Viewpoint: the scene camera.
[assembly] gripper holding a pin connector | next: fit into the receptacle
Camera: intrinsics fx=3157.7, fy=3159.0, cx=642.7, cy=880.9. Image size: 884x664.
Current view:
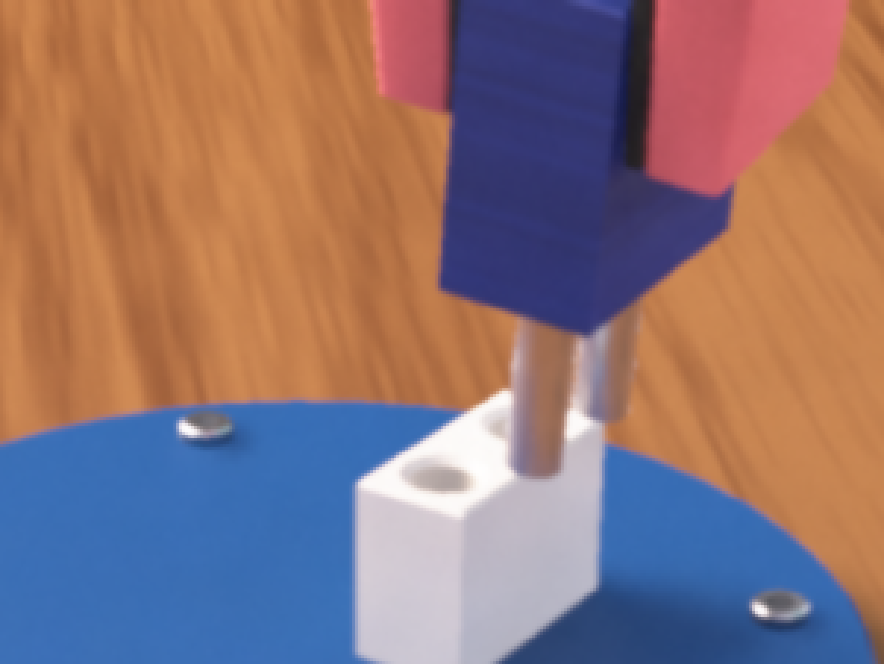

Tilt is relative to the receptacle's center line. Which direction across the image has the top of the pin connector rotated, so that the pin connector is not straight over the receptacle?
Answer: Right
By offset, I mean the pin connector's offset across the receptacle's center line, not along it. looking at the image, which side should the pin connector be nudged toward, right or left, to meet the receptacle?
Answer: left
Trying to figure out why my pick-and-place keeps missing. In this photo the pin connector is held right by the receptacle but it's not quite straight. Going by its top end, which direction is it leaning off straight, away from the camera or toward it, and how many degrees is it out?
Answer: Toward the camera, 2°
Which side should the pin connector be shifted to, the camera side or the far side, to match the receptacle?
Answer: The far side, 7 mm.
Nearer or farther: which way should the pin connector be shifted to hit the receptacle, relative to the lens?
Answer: Farther
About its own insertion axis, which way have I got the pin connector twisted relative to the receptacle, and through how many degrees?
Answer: Counterclockwise, through 4 degrees.
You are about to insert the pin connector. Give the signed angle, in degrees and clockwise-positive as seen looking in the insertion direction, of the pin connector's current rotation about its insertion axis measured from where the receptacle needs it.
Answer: -4°
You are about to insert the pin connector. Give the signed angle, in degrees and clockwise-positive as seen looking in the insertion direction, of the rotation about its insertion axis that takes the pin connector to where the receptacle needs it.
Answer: +4°
